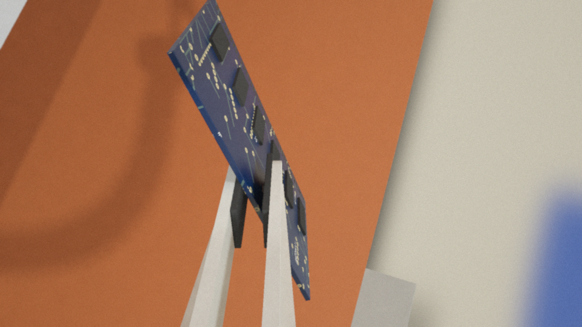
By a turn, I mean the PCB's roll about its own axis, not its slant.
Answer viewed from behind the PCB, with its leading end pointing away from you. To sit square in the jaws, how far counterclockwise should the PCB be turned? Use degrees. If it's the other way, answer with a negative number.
-20
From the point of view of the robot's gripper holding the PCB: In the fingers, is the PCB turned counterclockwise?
yes
